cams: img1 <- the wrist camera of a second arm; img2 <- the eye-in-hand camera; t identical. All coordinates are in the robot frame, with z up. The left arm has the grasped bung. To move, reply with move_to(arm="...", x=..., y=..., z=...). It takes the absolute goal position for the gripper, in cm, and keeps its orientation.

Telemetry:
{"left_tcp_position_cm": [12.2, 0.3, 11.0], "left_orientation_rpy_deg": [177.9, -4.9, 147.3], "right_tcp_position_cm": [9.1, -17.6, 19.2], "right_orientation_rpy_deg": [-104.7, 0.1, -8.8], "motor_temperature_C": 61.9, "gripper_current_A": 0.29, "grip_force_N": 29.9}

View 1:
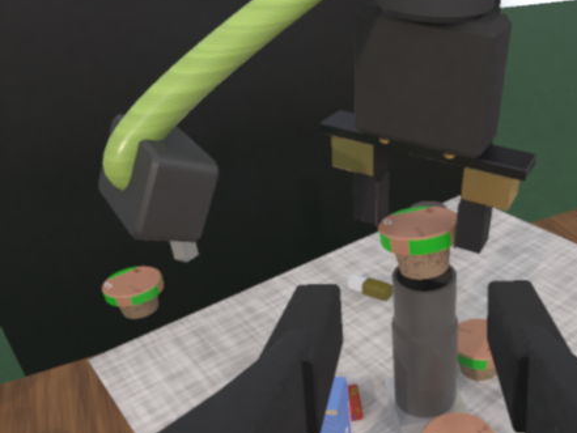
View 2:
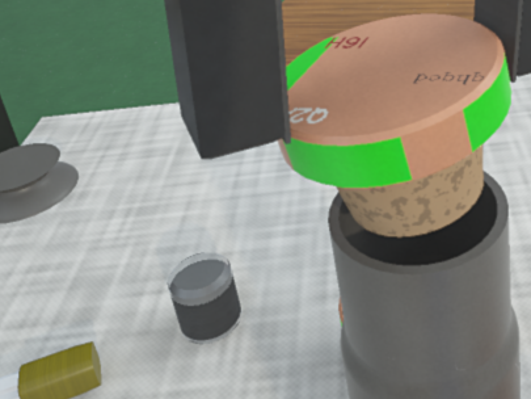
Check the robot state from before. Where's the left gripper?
[12.2, 0.3, 11.0]

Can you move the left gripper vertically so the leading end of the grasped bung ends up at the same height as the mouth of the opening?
move_to(arm="left", x=12.2, y=0.3, z=10.5)

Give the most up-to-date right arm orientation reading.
[-104.7, 0.1, -8.8]
